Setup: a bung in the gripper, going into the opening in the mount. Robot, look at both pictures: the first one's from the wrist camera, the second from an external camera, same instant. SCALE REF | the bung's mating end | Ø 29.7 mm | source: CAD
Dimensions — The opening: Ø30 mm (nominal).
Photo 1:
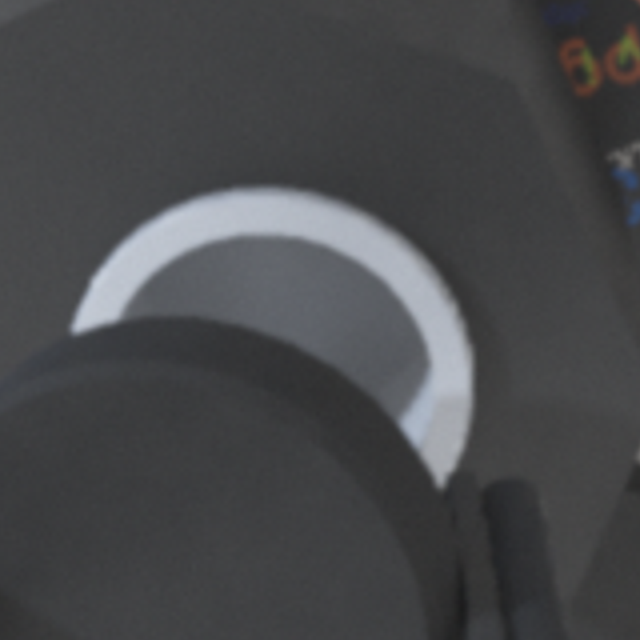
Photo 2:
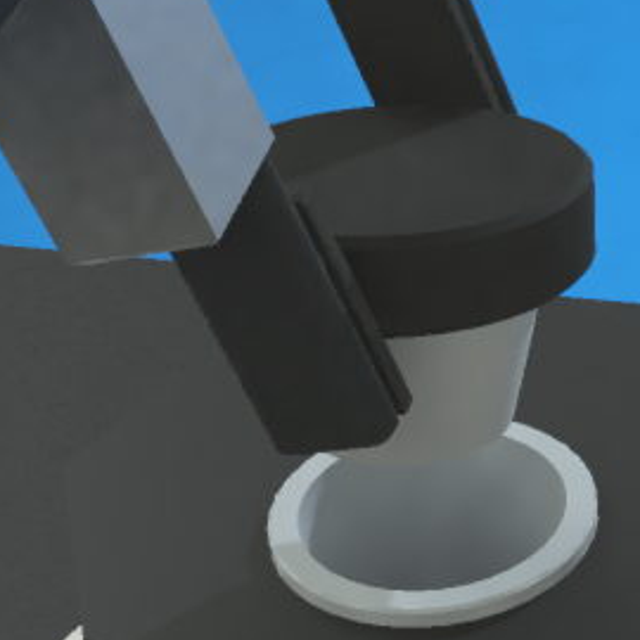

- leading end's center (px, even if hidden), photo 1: (255, 464)
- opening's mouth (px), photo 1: (267, 390)
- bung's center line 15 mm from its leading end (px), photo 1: (209, 543)
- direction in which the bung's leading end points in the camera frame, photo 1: [0.27, -0.40, 0.88]
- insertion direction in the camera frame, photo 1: [0.12, -0.42, 0.90]
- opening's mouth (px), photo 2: (431, 505)
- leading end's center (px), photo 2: (406, 416)
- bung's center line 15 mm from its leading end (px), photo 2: (398, 288)
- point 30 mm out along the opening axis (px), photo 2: (403, 273)
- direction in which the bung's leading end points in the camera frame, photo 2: [0.03, 0.91, 0.42]
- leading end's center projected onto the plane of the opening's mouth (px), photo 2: (417, 504)
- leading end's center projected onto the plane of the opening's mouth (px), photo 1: (267, 406)

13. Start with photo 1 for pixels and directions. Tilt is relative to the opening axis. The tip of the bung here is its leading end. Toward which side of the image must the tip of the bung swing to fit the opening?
Left

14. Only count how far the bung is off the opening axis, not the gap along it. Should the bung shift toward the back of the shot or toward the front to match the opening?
Toward the front
